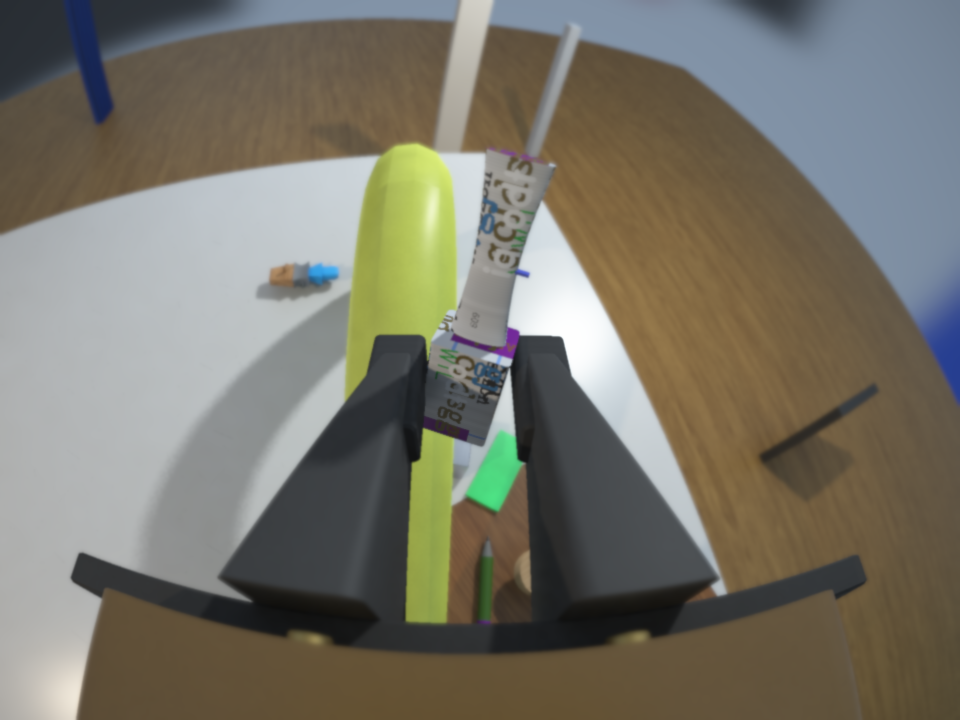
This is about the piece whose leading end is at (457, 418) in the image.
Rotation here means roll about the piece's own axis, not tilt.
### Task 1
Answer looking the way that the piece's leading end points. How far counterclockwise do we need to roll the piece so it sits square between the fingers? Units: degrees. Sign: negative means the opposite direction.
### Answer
+15
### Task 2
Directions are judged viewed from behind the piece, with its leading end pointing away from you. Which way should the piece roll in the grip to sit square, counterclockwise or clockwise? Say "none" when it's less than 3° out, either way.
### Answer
counterclockwise
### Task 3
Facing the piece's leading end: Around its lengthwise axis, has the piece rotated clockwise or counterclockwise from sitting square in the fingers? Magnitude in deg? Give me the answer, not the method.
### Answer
15° counterclockwise
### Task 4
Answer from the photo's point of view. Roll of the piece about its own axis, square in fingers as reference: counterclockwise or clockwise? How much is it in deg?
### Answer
15° clockwise
